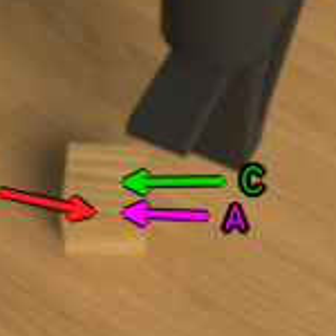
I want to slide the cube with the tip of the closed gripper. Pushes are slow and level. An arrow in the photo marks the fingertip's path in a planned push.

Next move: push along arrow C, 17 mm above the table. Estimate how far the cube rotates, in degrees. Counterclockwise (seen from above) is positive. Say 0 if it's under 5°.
22
